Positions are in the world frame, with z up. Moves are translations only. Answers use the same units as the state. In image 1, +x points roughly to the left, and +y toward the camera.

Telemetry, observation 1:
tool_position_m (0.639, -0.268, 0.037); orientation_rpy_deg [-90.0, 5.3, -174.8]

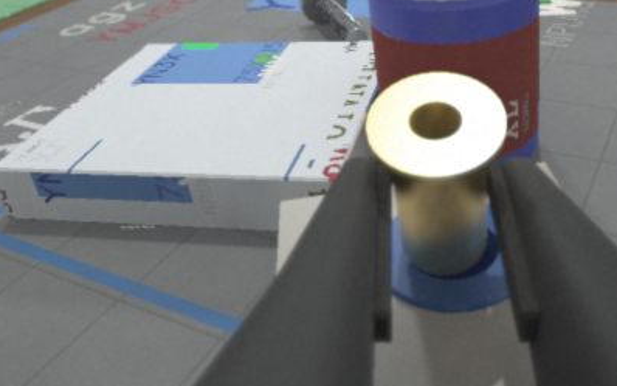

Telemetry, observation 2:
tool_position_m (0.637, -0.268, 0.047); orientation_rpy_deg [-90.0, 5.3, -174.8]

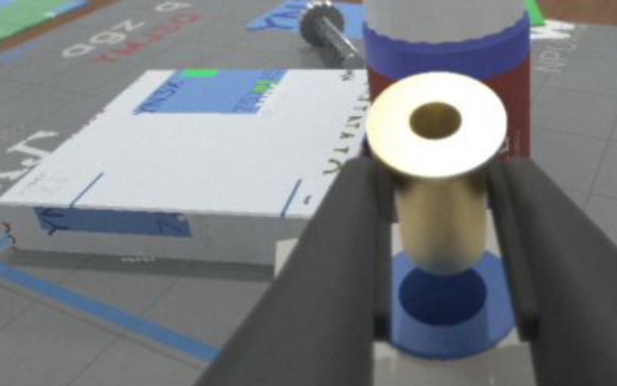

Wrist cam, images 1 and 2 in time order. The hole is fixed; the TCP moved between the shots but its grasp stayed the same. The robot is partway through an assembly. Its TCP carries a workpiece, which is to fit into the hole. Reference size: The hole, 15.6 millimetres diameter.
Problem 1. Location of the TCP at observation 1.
(0.639, -0.268, 0.037)
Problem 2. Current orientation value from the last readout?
[-90.0, 5.3, -174.8]
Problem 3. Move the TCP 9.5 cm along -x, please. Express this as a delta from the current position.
(-0.095, 0.000, 0.000)
